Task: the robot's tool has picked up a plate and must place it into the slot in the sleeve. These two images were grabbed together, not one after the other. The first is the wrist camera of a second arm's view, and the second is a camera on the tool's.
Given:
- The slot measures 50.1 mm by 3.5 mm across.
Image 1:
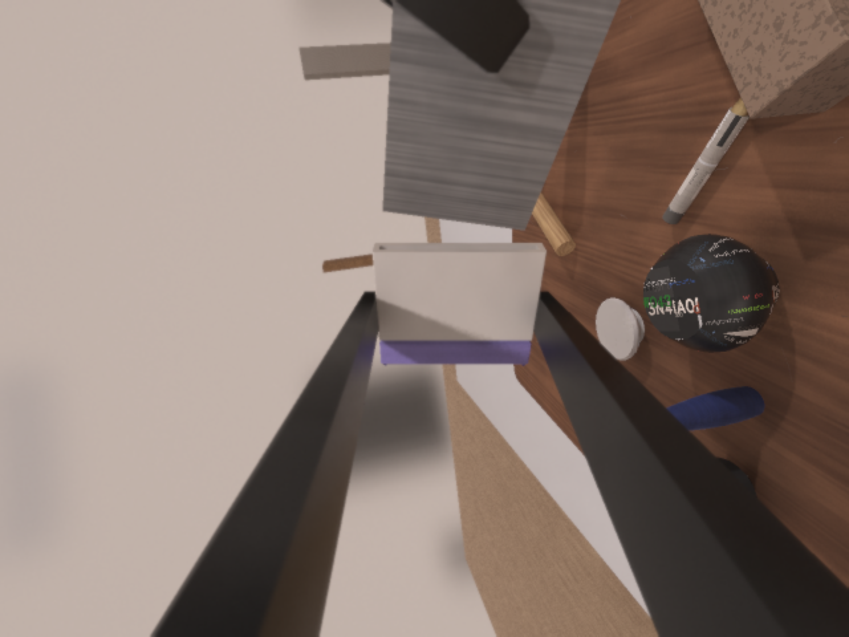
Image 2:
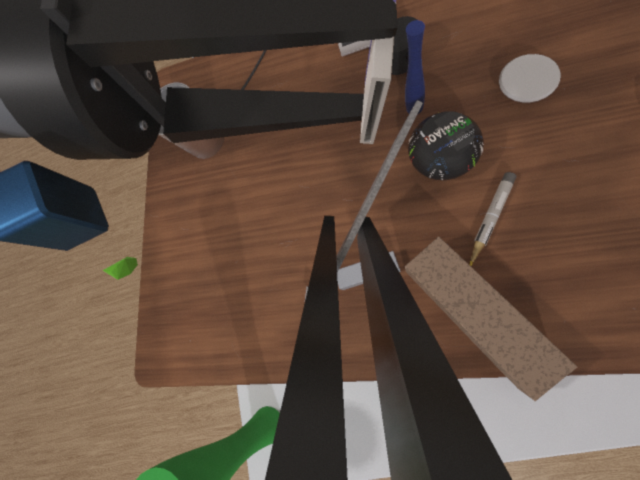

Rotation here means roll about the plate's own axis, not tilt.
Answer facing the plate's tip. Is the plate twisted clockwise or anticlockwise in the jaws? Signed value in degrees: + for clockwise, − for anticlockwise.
2.3
